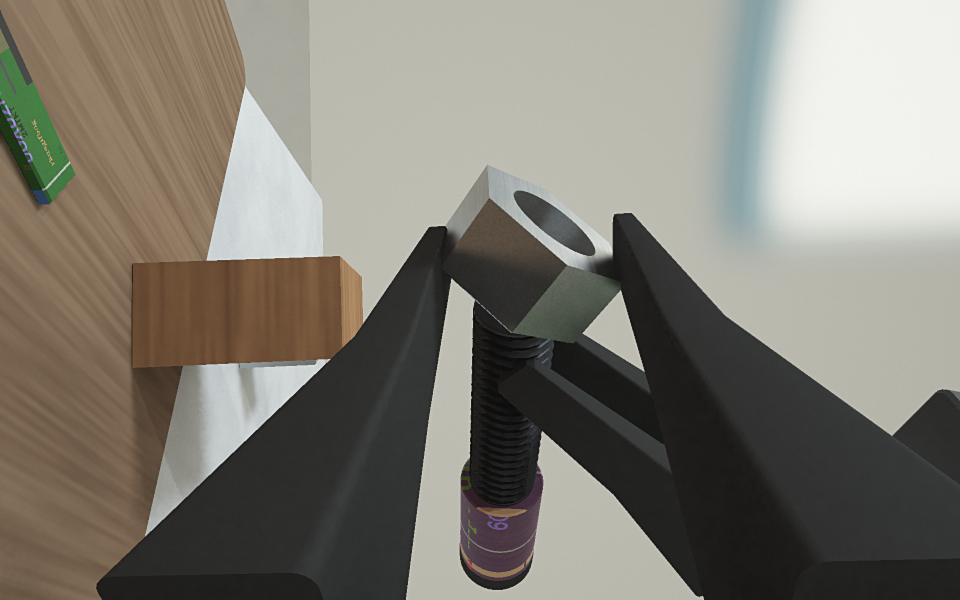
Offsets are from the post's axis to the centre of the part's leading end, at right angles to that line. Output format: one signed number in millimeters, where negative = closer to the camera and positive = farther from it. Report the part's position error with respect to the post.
-7.3
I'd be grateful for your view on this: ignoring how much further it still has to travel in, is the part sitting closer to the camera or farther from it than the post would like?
closer
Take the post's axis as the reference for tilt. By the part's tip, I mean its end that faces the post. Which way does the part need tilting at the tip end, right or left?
Right
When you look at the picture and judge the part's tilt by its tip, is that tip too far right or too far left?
The tip is too far left.
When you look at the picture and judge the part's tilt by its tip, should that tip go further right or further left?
The tip should go further right.
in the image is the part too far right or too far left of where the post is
too far left
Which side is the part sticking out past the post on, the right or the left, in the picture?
left
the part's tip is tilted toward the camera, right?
yes
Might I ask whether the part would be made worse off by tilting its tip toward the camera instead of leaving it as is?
Yes
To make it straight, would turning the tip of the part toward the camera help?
No
